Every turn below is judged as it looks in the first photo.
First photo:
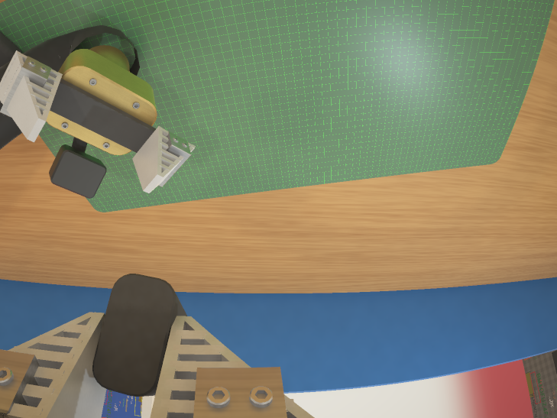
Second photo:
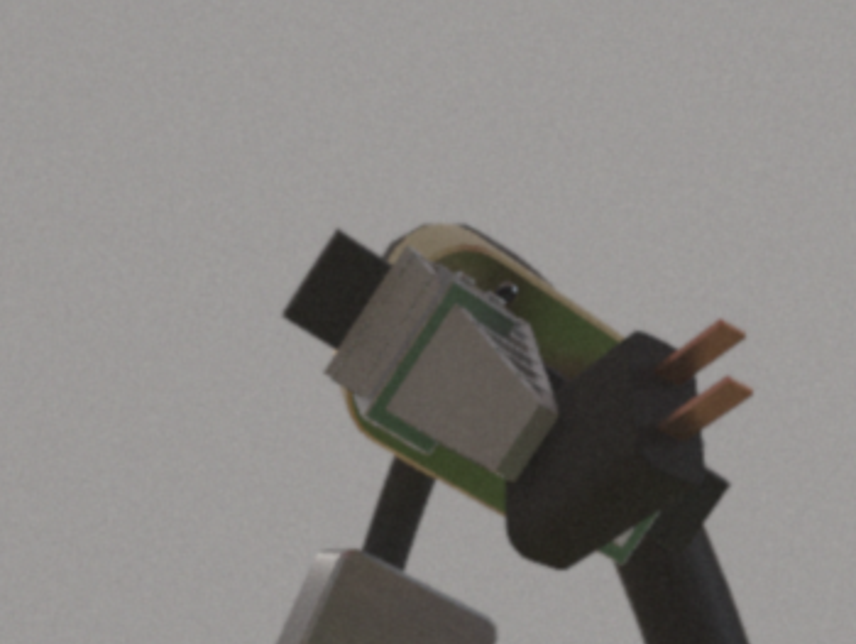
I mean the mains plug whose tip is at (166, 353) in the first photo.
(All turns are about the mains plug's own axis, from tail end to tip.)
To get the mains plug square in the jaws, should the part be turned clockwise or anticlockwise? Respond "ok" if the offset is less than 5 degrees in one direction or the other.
Anticlockwise

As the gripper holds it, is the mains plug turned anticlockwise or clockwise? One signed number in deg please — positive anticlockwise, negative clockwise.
-10

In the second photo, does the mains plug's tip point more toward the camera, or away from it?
Toward
